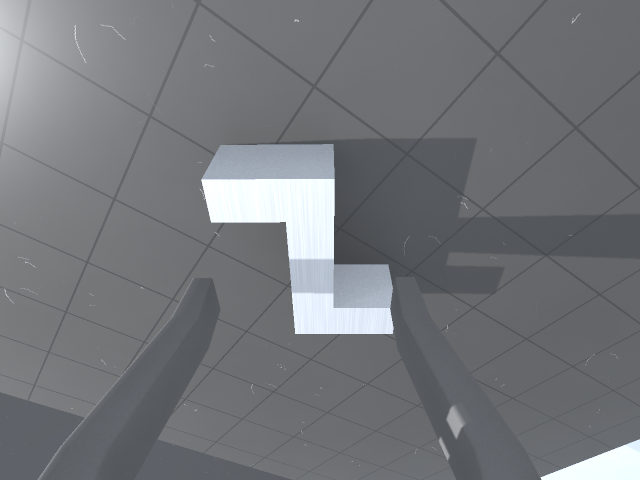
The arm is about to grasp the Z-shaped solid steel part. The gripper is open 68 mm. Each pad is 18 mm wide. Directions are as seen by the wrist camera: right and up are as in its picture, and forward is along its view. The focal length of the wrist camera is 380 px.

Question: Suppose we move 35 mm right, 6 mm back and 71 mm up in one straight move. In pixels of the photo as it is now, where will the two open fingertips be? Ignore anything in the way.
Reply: [306, 106] and [489, 103]

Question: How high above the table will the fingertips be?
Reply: 1 mm

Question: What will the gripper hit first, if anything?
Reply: The Z-shaped solid steel part

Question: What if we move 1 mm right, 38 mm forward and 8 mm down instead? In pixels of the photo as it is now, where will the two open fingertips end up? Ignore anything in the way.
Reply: [239, 299] and [379, 299]

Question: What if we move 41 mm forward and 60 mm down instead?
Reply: [239, 403] and [376, 404]

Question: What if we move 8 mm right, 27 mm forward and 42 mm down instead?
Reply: [250, 376] and [398, 376]

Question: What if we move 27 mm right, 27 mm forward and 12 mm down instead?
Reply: [290, 313] and [439, 313]

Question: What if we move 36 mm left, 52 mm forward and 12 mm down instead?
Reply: [175, 303] and [304, 303]

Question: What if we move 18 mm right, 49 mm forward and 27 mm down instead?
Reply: [277, 333] and [409, 333]
